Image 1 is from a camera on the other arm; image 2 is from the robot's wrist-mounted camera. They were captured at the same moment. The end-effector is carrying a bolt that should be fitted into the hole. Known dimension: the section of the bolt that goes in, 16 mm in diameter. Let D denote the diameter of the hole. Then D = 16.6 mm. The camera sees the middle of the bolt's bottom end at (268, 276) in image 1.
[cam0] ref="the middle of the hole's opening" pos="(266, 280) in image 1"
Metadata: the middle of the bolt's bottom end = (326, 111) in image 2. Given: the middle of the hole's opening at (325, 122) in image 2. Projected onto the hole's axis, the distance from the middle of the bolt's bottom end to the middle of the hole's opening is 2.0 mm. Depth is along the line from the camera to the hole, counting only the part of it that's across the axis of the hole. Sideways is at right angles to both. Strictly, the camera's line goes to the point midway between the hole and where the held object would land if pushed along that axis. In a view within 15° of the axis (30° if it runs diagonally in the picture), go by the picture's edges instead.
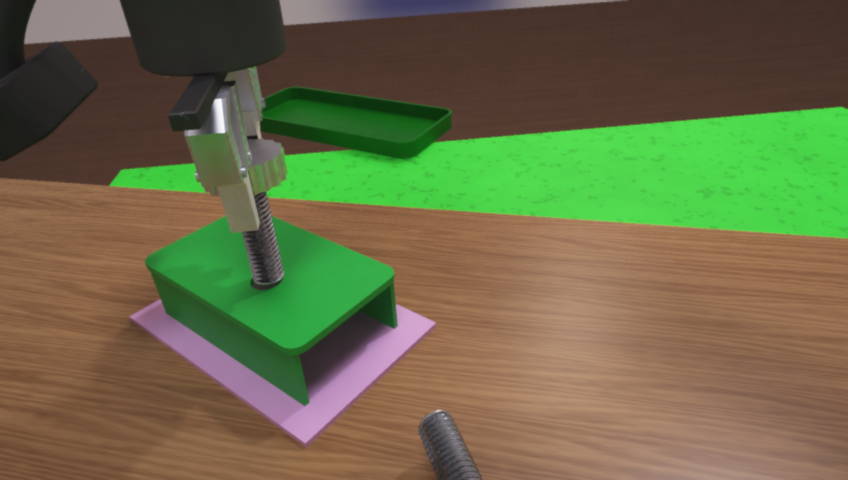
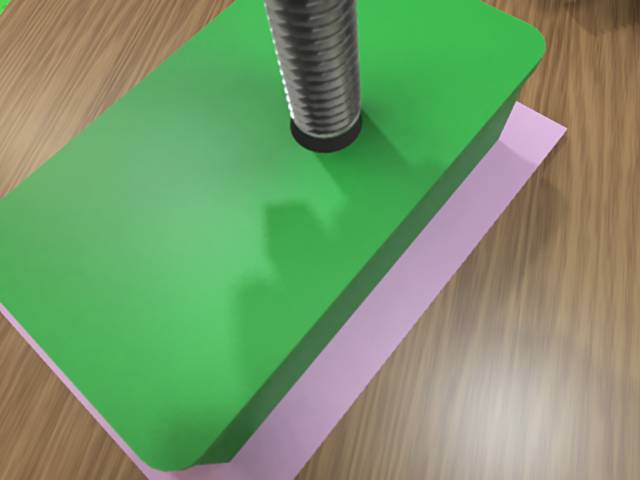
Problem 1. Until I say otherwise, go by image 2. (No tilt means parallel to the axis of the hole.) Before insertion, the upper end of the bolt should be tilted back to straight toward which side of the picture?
Right

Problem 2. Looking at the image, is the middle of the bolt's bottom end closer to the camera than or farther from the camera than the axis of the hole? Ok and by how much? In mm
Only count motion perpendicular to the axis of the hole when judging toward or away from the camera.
2 mm farther

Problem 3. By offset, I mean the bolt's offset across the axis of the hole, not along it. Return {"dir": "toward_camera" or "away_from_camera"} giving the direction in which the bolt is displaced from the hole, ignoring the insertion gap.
{"dir": "away_from_camera"}
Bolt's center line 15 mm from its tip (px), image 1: (263, 252)
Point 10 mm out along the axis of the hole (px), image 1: (262, 264)
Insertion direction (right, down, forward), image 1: [0.05, 0.84, 0.54]
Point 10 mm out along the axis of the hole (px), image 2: (323, 92)
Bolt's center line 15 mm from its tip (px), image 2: (319, 62)
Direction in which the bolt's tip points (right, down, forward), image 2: [0.12, 0.40, 0.91]
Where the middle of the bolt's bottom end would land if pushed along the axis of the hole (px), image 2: (326, 116)
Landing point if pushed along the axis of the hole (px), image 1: (269, 280)
